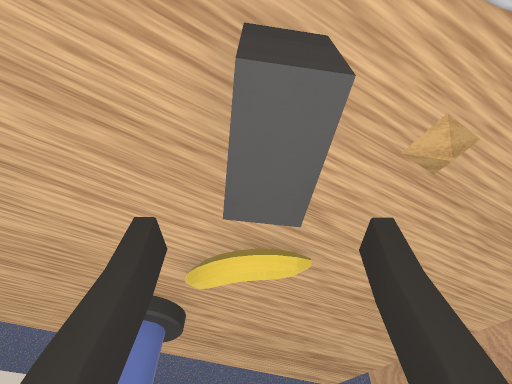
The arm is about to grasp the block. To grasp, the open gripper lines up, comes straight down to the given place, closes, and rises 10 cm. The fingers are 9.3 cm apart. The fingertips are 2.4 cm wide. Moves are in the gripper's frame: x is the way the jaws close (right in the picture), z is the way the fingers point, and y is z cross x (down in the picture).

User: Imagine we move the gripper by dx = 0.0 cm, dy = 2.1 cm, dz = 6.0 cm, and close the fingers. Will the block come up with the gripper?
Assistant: No

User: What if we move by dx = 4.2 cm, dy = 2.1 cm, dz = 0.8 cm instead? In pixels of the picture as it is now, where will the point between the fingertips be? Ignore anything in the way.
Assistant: [343, 249]

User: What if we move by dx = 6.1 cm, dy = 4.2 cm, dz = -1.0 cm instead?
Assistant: [378, 301]

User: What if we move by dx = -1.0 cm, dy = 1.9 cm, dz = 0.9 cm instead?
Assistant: [244, 244]
